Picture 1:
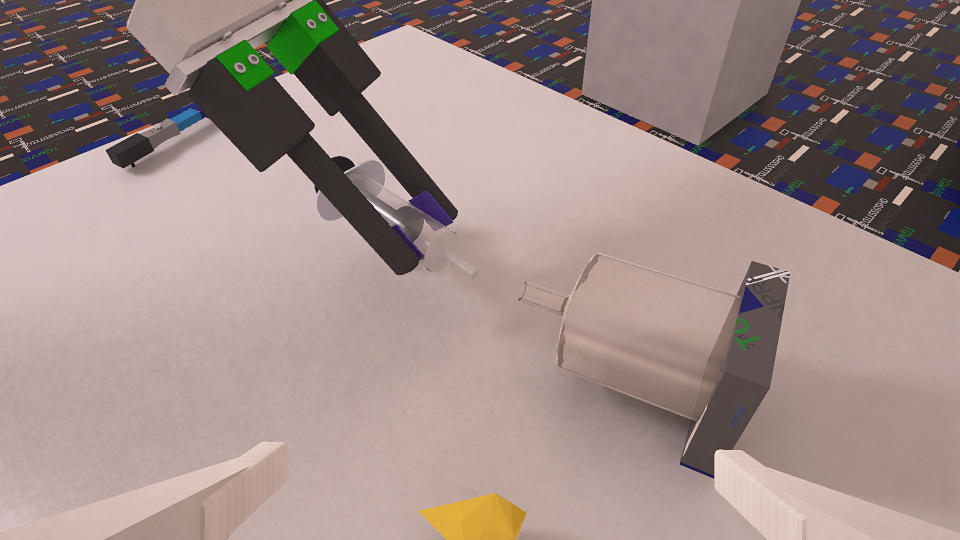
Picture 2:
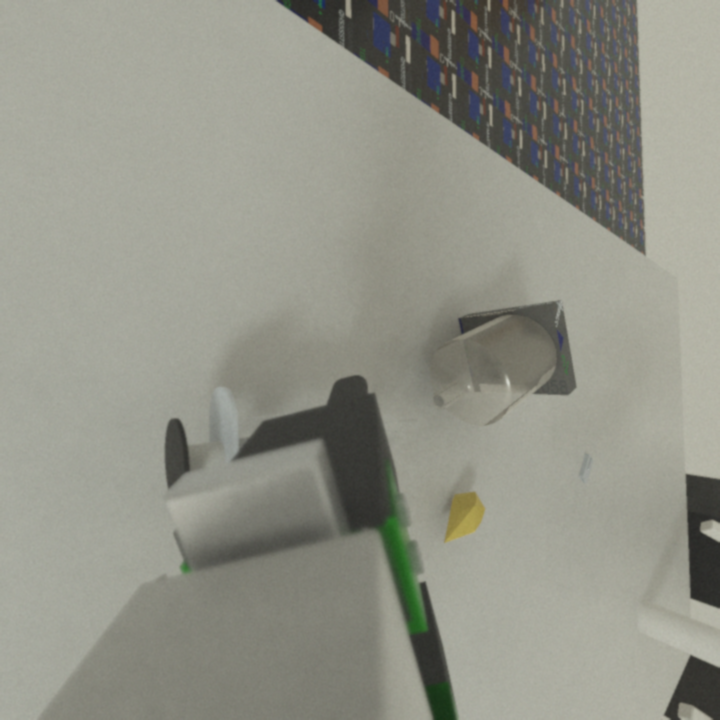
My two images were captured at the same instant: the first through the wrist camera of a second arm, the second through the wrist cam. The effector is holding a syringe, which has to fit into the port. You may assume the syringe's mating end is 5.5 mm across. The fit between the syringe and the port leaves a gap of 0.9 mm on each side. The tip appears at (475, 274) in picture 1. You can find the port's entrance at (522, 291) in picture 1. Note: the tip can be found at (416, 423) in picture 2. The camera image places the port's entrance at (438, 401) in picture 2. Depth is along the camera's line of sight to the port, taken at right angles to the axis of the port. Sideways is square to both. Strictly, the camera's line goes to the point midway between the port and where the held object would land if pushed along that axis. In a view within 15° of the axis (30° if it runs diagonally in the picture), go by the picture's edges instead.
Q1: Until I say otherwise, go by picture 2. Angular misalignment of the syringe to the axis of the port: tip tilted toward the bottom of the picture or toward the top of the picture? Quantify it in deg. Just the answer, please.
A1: down, 16°

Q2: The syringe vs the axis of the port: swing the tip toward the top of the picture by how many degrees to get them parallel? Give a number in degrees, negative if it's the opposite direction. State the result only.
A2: 16

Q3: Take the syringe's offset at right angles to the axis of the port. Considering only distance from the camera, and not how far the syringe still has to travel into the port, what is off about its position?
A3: It is too close to the camera

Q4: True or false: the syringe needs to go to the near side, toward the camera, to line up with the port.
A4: False
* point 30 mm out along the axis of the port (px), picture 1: (465, 271)
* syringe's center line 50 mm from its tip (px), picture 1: (407, 228)
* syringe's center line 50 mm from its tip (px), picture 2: (336, 435)
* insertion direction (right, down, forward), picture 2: [0.73, -0.31, 0.61]
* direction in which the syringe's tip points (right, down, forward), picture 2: [0.78, 0.00, 0.62]
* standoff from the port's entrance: 23.7 mm
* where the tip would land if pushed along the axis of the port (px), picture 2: (443, 405)
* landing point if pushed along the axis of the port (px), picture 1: (520, 290)

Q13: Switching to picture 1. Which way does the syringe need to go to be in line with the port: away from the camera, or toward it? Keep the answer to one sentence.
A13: It needs to go away from the camera.

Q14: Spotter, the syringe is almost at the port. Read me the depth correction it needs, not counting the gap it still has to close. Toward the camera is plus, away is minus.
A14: -3.7 mm
